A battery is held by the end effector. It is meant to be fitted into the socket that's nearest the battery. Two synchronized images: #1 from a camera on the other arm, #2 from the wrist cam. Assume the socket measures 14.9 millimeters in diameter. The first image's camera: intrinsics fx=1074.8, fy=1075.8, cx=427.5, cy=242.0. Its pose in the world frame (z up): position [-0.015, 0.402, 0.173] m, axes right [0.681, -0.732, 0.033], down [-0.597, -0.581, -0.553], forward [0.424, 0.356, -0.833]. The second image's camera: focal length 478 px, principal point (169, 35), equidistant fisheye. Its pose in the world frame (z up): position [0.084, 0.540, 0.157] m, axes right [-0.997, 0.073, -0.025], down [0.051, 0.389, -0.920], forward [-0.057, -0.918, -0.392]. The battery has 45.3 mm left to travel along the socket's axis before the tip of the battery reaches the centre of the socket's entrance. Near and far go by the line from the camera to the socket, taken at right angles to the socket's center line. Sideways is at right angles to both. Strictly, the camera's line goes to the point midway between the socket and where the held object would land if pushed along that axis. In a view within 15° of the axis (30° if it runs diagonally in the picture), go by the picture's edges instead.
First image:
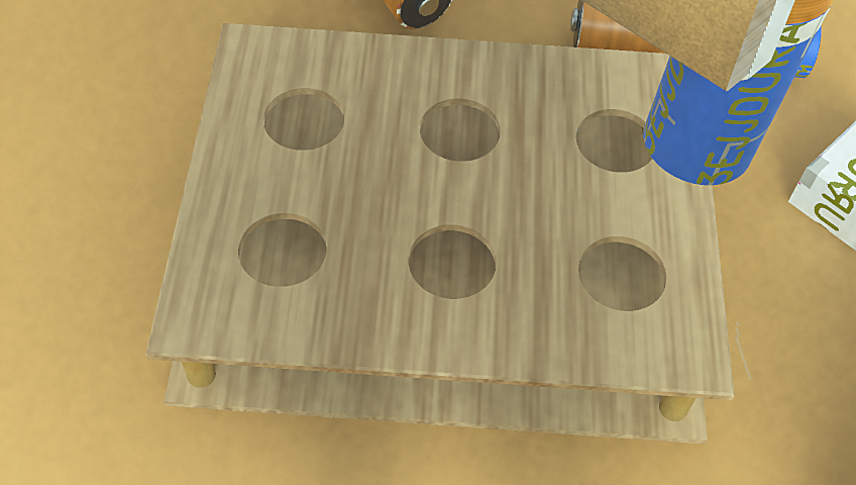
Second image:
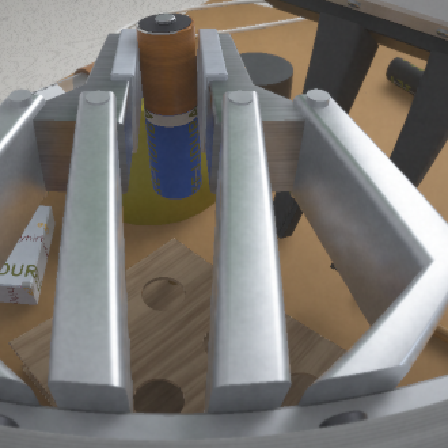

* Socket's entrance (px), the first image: (622, 272)
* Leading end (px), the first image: (697, 143)
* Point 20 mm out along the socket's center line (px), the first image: (646, 203)
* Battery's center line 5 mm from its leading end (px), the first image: (708, 118)
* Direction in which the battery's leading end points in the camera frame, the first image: [-0.07, 0.56, 0.82]
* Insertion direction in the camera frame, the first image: [-0.03, 0.55, 0.83]
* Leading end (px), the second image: (176, 183)
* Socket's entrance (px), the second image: (163, 293)
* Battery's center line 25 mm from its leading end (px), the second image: (171, 111)
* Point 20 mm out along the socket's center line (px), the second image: (161, 256)
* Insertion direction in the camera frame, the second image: [0.02, 0.92, 0.39]
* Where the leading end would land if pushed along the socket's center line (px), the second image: (178, 278)
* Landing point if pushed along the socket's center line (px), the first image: (630, 316)
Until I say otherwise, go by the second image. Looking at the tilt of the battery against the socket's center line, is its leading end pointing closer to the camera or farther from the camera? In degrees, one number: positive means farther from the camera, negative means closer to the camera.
-1
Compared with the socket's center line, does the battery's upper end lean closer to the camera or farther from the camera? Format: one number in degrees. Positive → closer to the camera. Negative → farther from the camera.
-1
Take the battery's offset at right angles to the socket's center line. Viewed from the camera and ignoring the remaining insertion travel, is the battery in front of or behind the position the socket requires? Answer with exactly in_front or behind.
behind
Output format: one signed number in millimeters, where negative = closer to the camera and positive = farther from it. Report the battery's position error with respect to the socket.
6.4
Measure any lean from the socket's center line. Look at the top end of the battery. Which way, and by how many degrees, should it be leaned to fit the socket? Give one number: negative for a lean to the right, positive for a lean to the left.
-2°
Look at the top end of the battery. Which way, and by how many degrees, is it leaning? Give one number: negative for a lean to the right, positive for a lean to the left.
+2°
